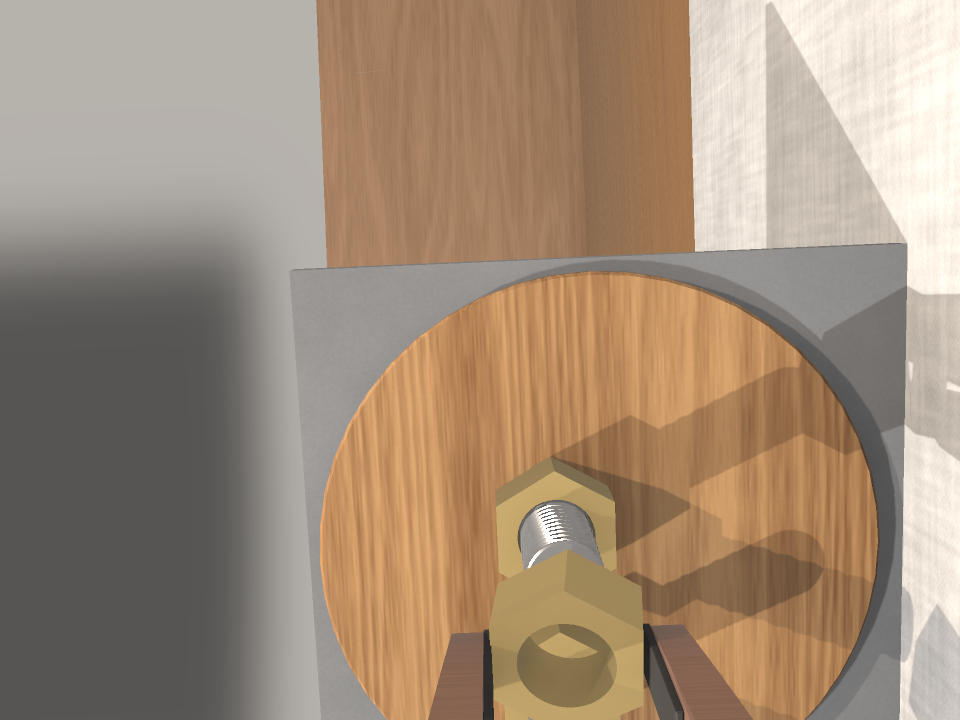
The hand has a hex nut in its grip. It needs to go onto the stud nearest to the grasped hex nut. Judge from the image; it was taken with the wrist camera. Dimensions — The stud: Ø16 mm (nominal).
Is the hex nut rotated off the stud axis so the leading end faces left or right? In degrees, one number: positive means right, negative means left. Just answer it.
+9

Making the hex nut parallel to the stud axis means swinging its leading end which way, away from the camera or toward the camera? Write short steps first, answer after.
Leading end at (570, 619)
10 mm back along its center line: (567, 653)
If it were straight, that would be at (574, 642)
The difference has a component of 9.9 px away from the camera
At about 5.52 px/mm, that's 9.9 / 5.52 = 1.8 mm
Its tail end leans asin(1.8 / 10) = 10° that way, so its leading end points toward the camera
Final answer: away

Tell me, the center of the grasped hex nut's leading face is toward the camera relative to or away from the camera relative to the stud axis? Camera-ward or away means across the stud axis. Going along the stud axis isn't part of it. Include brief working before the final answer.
Leading end at (570, 619), stud at (565, 580)
Gap along the axis ≈ 11.0 mm
Pushed straight on, it lands at (565, 596)
Its miss has a component of 16.0 px away from the camera
Scale that way ≈ 4.99 px/mm
Offset = 16.0 / 4.99 = 3.2 mm
Final answer: away

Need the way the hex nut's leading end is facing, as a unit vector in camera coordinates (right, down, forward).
[0.13, -0.35, 0.93]

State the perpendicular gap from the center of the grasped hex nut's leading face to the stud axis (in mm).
3.3
